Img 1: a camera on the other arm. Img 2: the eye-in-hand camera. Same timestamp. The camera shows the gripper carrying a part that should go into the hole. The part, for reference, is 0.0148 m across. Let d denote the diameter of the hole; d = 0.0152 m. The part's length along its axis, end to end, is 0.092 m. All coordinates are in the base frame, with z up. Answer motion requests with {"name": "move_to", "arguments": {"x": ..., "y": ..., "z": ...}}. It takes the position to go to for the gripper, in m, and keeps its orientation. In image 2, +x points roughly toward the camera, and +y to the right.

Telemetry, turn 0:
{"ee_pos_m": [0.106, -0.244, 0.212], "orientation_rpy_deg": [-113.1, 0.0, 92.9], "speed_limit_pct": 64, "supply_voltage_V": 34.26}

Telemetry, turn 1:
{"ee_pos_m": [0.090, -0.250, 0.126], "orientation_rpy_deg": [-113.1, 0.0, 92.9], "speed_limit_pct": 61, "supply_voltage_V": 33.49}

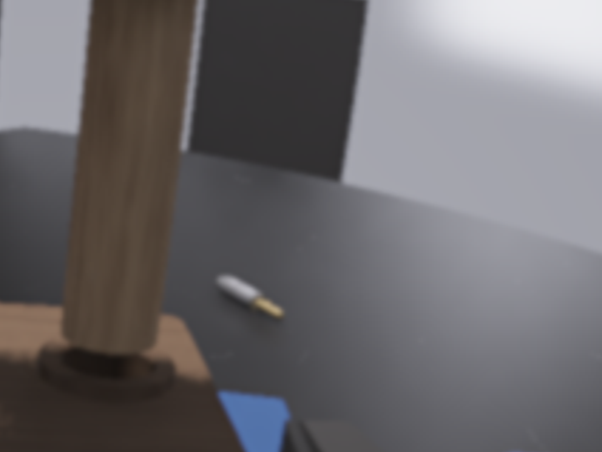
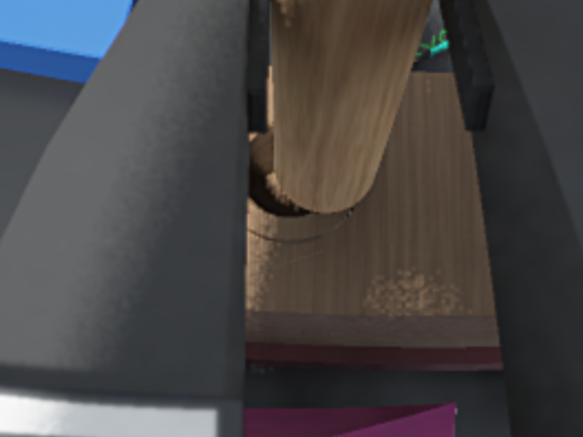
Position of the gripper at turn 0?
[0.106, -0.244, 0.212]
